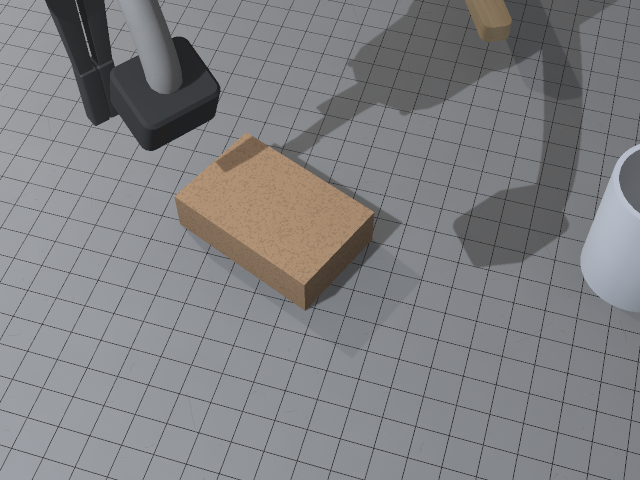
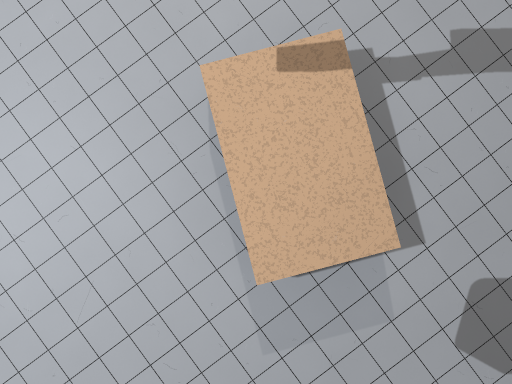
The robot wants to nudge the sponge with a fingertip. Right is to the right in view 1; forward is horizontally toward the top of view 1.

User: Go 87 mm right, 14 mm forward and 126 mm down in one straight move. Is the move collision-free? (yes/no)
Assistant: no
